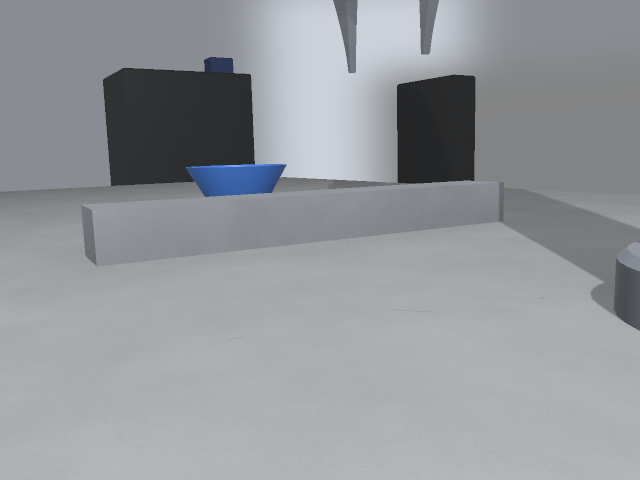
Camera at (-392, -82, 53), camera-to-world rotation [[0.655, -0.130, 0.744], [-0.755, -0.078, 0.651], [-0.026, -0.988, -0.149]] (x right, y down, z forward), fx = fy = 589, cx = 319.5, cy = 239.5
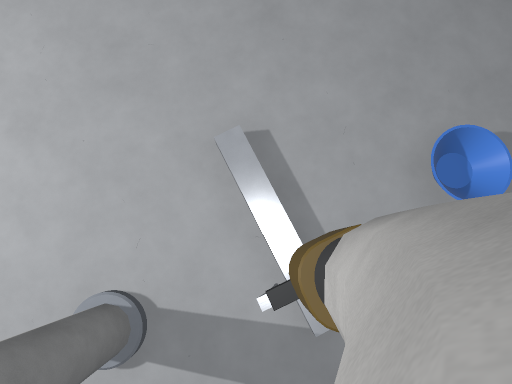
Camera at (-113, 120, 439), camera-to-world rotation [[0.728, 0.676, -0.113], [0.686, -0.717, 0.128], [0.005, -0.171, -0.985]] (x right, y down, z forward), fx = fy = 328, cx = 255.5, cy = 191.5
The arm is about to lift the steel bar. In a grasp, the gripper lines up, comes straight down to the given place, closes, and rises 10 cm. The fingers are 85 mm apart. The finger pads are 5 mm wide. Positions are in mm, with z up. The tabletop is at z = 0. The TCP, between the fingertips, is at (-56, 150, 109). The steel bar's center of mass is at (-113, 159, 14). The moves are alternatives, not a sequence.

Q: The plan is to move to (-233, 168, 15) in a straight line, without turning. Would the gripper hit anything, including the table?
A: Yes

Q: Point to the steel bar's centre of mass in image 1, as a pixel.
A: (322, 214)

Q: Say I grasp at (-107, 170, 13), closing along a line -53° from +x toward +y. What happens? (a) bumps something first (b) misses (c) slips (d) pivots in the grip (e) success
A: a

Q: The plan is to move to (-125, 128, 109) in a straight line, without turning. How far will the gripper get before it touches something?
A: All the way

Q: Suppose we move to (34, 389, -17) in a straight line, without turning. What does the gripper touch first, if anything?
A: The bowl
